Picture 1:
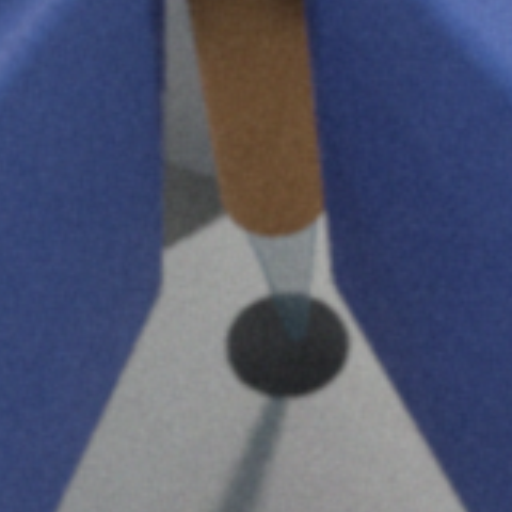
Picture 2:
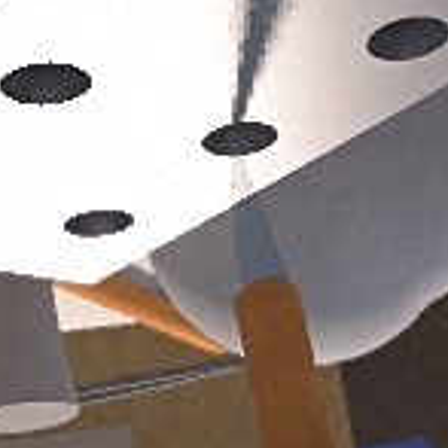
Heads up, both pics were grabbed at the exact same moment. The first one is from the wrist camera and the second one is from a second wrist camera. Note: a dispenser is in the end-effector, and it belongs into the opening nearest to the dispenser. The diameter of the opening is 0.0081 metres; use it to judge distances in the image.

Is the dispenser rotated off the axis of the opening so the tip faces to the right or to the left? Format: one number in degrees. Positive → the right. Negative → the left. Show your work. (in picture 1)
Tip at (297, 333)
30 mm back along its center line: (255, 55)
If it were straight, that would be at (282, 32)
The difference has a component of 27.6 px to the left
At about 18.05 px/mm, that's 27.6 / 18.05 = 1.5 mm
Its tail end leans asin(1.5 / 30) = 3° that way, so its tip points to the right
Answer: 3
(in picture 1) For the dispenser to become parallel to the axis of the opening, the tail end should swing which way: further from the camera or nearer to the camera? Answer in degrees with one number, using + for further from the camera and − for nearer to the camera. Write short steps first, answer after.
If it were straight, the dispenser would be seen about 33° from end-on
It's seen about 31° from end-on
Its tail end leans 33 - 31 = 2° nearer to the camera, so its tip points further from the camera
Answer: 2
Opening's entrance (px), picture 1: (287, 344)
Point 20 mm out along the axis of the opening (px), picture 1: (277, 155)
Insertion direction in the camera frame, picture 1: [0.03, 0.69, 0.73]
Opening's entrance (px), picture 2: (239, 139)
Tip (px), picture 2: (235, 152)
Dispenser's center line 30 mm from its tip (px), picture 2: (294, 425)
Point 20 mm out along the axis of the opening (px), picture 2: (270, 321)
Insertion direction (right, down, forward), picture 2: [-0.20, -0.93, 0.31]
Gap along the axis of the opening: 1.3 mm
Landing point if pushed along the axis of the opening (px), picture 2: (233, 141)
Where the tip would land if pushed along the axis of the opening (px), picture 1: (298, 344)
